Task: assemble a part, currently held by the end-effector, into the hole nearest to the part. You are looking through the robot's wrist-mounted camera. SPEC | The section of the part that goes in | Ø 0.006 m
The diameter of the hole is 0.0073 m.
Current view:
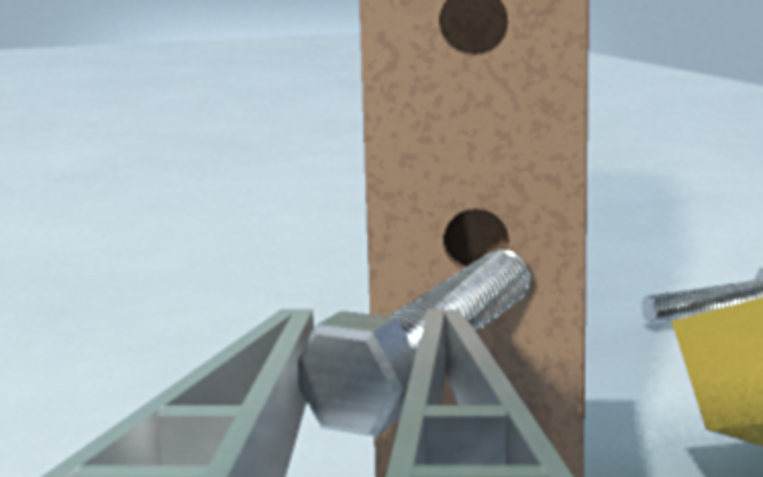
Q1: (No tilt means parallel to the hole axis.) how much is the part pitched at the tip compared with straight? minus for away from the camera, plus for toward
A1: +2.8°
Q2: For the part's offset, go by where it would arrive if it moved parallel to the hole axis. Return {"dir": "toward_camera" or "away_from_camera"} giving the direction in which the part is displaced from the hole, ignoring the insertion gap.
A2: {"dir": "away_from_camera"}
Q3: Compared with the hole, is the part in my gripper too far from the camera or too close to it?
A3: It's too far from the camera.
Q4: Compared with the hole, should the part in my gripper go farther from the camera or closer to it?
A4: It should go closer to the camera.
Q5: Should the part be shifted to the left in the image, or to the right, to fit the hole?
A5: It should be shifted to the left.
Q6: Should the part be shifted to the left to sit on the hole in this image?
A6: Yes
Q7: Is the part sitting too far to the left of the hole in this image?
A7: No
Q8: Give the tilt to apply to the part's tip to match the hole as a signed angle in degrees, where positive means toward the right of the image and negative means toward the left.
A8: -21.5°
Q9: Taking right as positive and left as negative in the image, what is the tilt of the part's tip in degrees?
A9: 21.5°
